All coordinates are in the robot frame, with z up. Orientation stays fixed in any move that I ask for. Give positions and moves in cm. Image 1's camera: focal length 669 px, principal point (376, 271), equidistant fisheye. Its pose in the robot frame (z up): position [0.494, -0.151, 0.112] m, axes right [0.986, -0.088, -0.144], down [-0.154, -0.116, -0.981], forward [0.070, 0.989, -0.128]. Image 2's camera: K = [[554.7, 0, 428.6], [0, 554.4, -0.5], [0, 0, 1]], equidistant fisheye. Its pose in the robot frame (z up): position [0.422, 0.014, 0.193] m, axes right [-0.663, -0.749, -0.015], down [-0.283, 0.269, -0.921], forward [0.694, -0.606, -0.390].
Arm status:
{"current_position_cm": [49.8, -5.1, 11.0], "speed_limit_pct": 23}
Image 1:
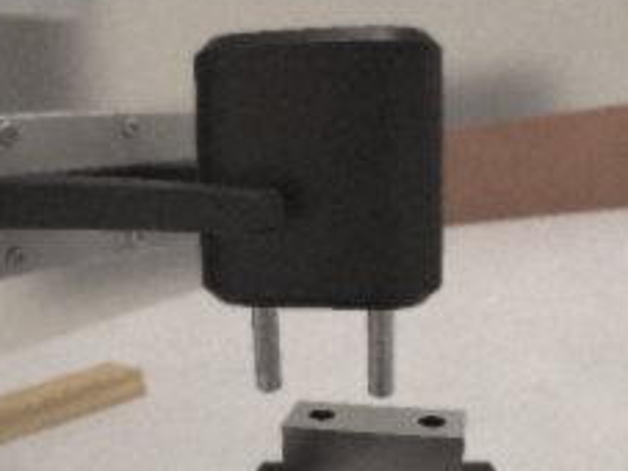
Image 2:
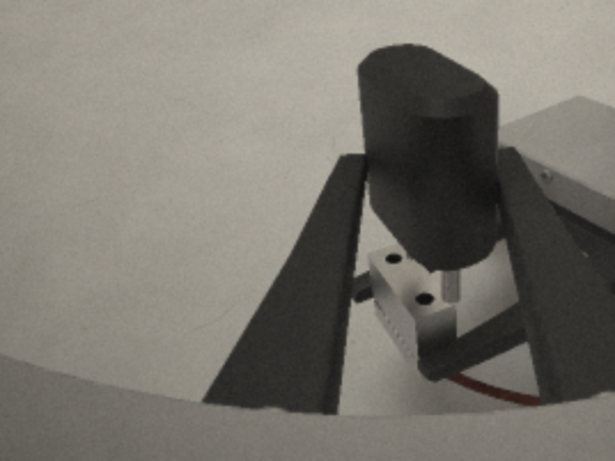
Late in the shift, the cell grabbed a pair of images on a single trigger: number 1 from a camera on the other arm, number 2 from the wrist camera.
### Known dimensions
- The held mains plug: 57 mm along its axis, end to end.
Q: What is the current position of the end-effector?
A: [49.8, -5.1, 11.0]

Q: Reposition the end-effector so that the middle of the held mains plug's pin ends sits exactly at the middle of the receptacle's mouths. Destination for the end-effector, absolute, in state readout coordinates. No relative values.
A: [50.6, -5.0, 10.3]

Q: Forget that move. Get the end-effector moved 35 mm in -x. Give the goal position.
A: [46.3, -5.1, 11.0]
